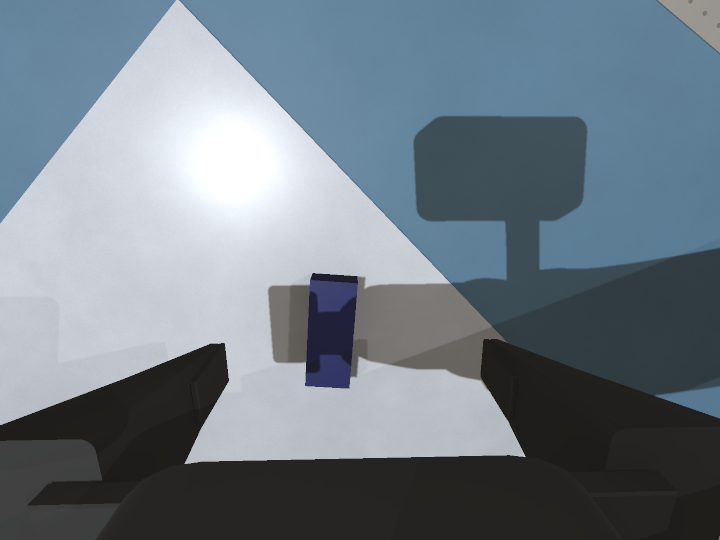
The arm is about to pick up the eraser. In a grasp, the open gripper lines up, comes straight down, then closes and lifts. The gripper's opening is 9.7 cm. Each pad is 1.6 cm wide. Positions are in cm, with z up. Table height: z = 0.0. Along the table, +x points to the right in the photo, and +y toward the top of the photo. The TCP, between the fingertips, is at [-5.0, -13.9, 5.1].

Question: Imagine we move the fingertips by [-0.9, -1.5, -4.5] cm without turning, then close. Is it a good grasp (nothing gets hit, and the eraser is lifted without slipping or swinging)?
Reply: Yes.

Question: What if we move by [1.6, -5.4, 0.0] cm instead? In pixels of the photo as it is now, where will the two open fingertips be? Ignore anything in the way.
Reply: [278, 477] and [508, 472]

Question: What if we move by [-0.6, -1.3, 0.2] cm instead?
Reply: [213, 395] and [465, 391]

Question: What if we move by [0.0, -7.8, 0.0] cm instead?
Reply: [244, 524] and [466, 519]

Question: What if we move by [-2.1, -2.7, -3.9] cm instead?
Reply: [215, 371] and [409, 368]
